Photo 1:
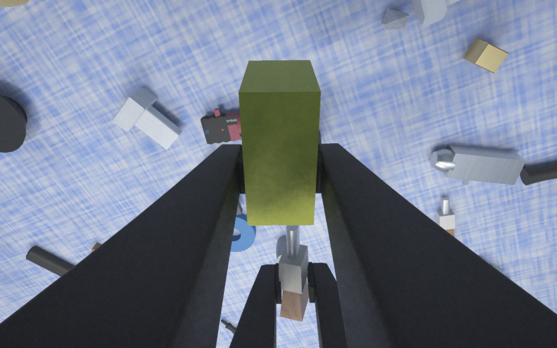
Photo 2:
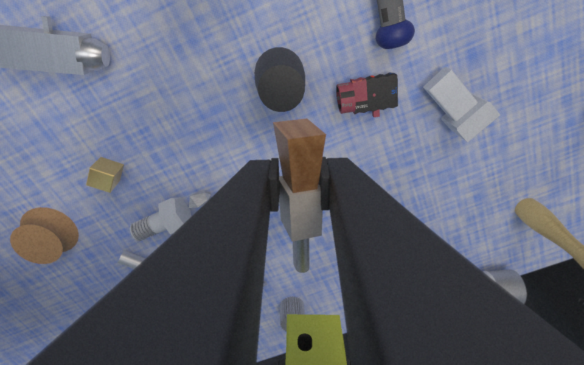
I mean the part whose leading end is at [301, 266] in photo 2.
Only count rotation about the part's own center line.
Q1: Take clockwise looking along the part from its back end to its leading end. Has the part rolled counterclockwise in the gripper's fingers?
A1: yes
